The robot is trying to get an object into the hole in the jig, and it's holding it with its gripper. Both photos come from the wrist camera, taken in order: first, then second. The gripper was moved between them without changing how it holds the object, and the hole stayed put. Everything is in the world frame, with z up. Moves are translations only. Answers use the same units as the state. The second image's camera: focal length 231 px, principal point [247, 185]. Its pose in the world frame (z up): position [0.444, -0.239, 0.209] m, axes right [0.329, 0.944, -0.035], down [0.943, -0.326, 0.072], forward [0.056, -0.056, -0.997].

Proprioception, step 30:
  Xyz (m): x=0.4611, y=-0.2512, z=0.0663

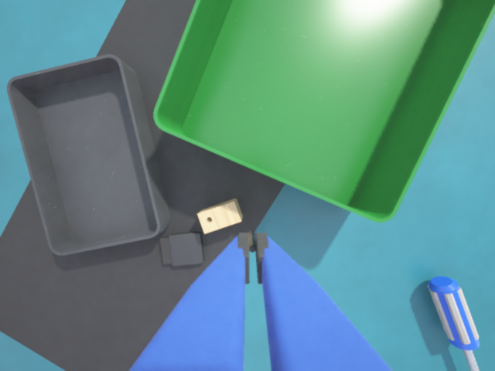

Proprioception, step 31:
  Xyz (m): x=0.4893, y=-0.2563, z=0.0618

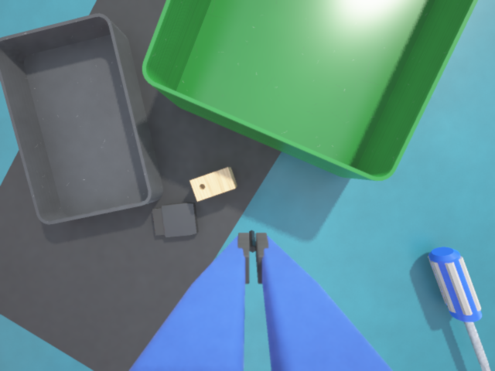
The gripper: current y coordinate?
-0.2563 m
